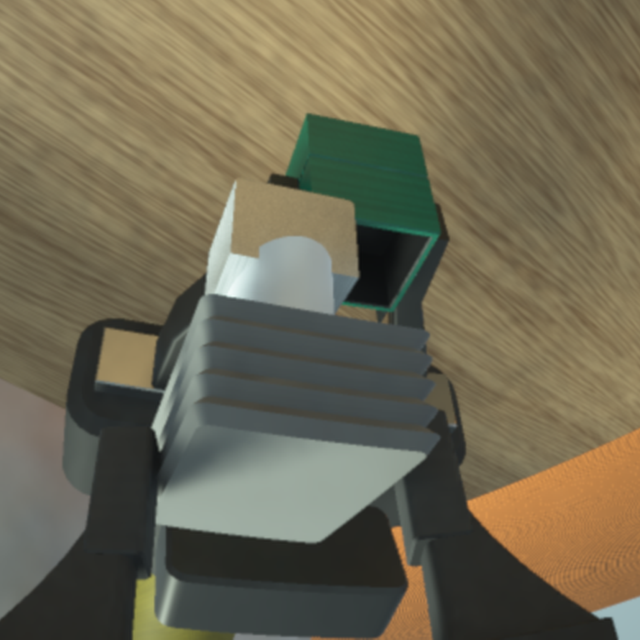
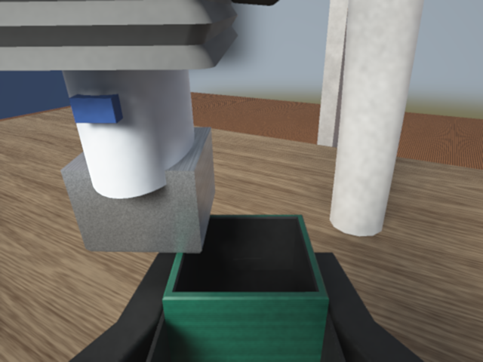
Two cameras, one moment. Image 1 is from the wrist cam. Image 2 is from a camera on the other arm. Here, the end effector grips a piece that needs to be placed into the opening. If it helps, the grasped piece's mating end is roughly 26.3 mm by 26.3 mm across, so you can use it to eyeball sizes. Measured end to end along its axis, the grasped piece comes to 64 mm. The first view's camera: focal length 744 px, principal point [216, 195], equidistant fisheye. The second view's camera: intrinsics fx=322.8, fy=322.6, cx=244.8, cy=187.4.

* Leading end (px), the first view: [278, 225]
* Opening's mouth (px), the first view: [356, 266]
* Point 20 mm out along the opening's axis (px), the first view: [363, 333]
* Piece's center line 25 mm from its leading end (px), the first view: [276, 318]
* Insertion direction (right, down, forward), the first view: [0.05, -0.70, 0.71]
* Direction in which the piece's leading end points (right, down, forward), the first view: [0.07, -0.74, 0.67]
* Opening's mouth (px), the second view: [245, 247]
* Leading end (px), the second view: [159, 220]
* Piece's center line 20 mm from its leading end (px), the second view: [147, 149]
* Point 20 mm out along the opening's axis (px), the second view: [245, 168]
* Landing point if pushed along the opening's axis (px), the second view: [160, 223]
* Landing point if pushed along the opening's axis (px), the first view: [278, 222]
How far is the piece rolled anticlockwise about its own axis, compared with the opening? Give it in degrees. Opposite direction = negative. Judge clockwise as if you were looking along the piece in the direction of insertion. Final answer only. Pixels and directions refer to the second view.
-2.0
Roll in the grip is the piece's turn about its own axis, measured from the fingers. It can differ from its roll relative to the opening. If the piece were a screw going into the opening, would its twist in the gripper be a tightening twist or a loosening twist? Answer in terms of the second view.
It would be a tightening twist of 17.4 degrees.
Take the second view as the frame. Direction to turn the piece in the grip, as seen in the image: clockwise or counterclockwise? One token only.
counterclockwise
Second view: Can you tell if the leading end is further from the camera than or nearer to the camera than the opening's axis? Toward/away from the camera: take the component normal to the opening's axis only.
Further
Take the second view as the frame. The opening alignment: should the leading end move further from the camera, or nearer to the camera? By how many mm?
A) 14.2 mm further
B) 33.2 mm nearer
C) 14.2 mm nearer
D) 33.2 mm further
C
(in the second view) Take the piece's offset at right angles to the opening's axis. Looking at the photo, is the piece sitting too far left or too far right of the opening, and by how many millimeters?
Too far left, 20.4 mm
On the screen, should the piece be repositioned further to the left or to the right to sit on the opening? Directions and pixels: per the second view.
It should be repositioned further to the right.
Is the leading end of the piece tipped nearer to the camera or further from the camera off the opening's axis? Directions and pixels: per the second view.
Further
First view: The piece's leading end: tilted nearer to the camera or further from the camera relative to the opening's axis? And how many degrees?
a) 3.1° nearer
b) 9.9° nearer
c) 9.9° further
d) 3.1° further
a
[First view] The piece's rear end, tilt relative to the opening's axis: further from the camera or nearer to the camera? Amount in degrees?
3.1° further
